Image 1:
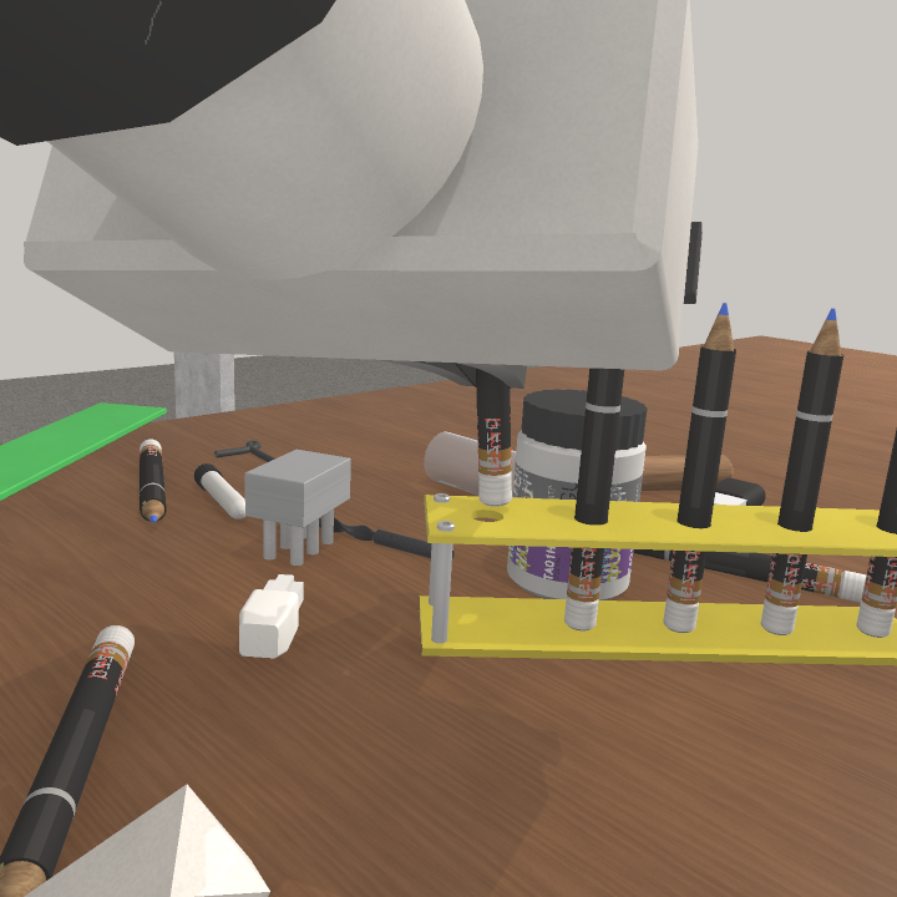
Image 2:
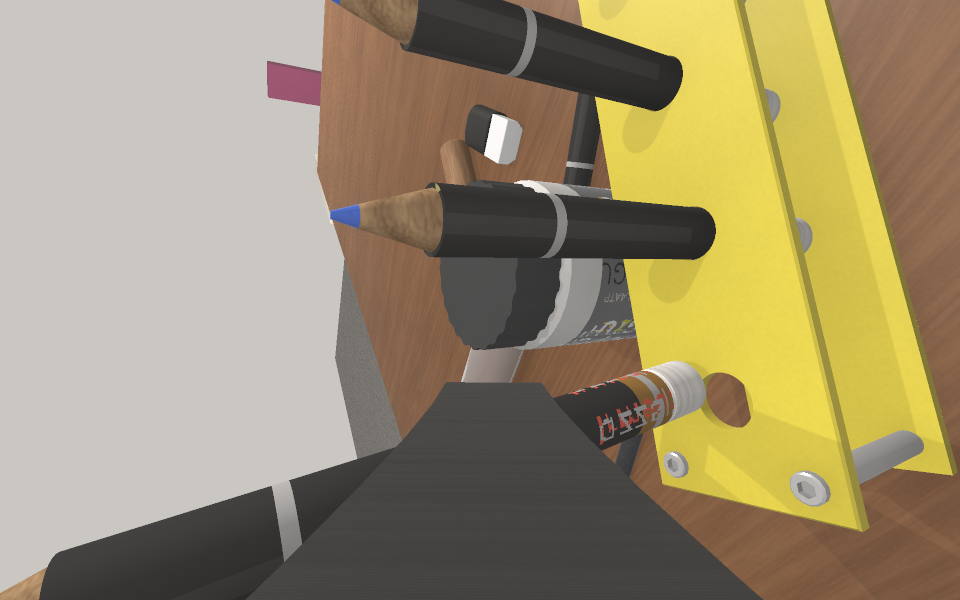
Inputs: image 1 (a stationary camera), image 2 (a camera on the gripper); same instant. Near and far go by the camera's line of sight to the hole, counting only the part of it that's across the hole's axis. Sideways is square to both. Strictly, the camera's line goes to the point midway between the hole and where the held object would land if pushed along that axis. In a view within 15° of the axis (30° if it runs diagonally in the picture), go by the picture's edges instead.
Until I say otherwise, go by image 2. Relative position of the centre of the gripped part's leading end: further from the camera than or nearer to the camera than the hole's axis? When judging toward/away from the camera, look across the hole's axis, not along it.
further
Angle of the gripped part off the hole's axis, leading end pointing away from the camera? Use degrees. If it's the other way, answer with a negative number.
1
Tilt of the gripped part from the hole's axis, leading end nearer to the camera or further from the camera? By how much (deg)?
further, 1°
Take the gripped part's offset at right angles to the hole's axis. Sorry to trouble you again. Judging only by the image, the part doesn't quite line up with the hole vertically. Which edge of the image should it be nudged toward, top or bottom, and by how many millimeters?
Bottom, 4 mm
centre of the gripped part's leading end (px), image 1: (495,501)
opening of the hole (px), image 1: (486,515)
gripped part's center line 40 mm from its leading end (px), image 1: (493,381)
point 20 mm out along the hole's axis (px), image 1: (490,455)
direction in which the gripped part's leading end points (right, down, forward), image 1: [0.04, 0.95, 0.30]
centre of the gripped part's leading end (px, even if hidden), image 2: (683,385)
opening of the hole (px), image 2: (723,400)
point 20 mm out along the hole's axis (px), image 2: (651,418)
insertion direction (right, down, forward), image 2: [0.88, -0.04, 0.47]
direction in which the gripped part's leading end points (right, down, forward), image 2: [0.86, -0.12, 0.50]
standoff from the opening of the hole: 3 mm
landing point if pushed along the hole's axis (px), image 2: (692,383)
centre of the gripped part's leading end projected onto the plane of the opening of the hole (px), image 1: (495,509)
